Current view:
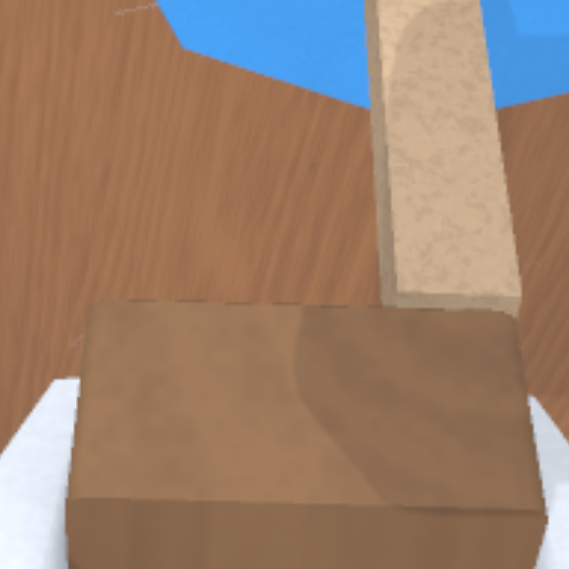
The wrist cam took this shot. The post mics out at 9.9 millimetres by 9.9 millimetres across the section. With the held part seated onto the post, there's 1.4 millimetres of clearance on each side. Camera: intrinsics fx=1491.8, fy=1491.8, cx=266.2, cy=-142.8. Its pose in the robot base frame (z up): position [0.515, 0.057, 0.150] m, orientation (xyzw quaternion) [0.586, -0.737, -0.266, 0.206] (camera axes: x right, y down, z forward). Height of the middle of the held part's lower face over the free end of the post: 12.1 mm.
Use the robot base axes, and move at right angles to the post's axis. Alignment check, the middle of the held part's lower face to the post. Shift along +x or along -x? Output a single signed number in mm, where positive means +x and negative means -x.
-8.8

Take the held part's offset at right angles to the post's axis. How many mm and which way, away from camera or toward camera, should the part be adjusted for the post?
6.9 mm away from the camera.

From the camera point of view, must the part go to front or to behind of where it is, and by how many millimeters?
To behind, 6.9 mm

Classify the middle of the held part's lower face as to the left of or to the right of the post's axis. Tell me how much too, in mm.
Left, 12.7 mm

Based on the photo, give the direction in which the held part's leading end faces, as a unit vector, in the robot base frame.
[-0.05, 0.02, -1.00]

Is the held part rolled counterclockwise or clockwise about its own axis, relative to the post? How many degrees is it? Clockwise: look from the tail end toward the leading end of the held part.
0.0°

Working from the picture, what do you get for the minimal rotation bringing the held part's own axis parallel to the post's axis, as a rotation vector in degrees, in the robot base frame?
[-1, -3, 0]

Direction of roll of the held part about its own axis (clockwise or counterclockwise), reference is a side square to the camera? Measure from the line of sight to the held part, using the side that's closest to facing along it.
Clockwise

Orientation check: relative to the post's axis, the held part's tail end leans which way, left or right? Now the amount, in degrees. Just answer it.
Right, 0.7°

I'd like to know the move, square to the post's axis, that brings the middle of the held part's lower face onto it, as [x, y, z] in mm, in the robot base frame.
[-8.8, -11.5, 0.0]

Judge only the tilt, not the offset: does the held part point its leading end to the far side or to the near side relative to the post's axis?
Far side

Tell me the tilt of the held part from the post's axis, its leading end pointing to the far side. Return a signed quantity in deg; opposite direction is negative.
3.2

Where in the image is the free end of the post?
[452, 329]

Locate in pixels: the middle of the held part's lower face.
[291, 427]

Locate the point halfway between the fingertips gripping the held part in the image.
[291, 429]

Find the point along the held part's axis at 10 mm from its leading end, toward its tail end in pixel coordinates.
[293, 561]

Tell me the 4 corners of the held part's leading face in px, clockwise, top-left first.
[87, 295], [518, 308], [464, 540], [95, 530]

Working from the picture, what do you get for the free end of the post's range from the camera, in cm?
12.8 cm

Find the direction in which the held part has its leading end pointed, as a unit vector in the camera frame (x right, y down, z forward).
[0.00, -0.59, 0.81]

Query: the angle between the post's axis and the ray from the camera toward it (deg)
57.1°

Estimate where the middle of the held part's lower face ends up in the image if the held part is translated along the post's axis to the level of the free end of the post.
[290, 285]
